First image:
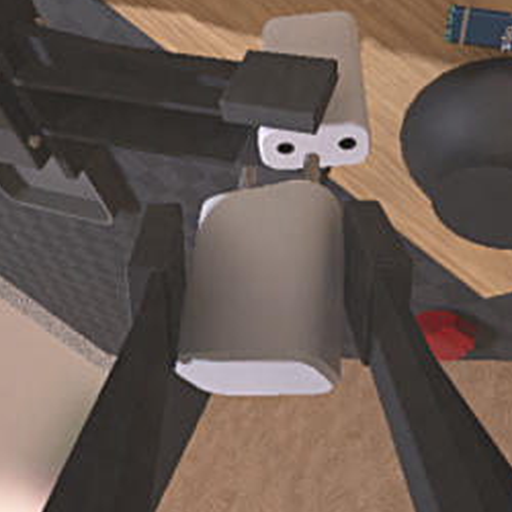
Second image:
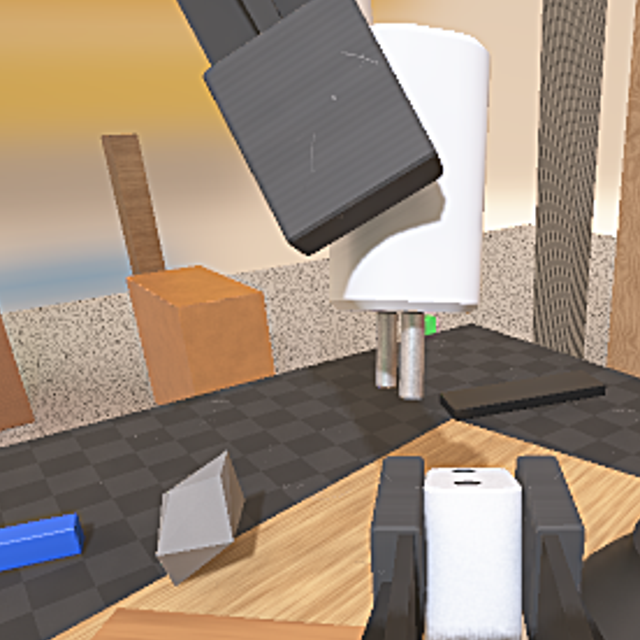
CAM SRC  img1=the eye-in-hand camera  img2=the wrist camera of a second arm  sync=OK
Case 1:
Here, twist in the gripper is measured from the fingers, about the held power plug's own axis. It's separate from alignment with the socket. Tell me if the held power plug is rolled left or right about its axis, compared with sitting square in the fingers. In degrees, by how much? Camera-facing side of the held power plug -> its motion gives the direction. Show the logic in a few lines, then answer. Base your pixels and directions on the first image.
Across its tip, its midline runs from [242, 171] to [319, 154]
Square in the fingers, that would run from [238, 158] to [322, 167]
So it's rolled about 28° left
Answer: Left, 28°
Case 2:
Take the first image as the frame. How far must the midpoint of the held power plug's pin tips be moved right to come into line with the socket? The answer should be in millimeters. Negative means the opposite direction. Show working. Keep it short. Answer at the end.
Tip at [280, 163], socket at [316, 146]
Gap along the axis ≈ 17.9 mm
Pushed straight in, it lands at [280, 117]
Its miss has a component of 35.5 px left
Scale that way ≈ 3.34 px/mm
Offset = 35.5 / 3.34 = 10.6 mm
Answer: 10.6
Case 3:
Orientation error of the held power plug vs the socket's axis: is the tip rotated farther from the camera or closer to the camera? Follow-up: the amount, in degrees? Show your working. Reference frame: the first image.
Tip at [280, 163]
50 mm back along its center line: [258, 337]
If it were straight, that would be at [278, 333]
The difference has a component of 4.8 px farther from the camera
At about 1.97 px/mm, that's 4.8 / 1.97 = 2.4 mm
Its rear end leans asin(2.4 / 50) = 3° that way, so its tip points closer to the camera
Answer: Closer, 3°
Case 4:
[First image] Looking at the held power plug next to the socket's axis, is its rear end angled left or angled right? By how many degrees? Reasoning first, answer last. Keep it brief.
Tip at [280, 163]
50 mm back along its center line: [258, 337]
If it were straight, that would be at [278, 333]
The difference has a component of 21.4 px left
At about 4.49 px/mm, that's 21.4 / 4.49 = 4.8 mm
Its rear end leans asin(4.8 / 50) = 6° that way, so its tip points right
Answer: Left, 6°
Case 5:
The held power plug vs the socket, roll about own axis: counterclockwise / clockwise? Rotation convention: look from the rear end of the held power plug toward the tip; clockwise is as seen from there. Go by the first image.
Counterclockwise
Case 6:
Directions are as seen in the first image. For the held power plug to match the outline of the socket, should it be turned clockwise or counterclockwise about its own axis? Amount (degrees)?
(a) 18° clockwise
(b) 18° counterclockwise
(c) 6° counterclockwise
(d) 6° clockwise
a
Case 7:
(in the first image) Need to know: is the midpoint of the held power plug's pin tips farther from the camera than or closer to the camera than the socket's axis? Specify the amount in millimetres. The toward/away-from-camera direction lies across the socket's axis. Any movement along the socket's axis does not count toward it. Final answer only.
Closer, 12.8 mm
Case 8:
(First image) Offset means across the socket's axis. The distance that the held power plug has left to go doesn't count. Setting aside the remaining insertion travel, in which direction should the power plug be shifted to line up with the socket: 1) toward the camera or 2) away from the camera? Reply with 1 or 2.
2
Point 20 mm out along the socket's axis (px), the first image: [318, 197]
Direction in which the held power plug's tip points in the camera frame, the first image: [0.13, -0.80, 0.58]
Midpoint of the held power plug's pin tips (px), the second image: [397, 392]
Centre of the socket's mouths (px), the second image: [465, 476]
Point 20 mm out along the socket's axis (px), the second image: [465, 381]
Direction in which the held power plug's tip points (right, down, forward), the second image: [-0.03, 0.99, 0.17]
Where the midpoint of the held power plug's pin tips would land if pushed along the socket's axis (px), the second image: [398, 483]
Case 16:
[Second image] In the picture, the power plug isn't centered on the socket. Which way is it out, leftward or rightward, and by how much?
Leftward, 13.7 mm
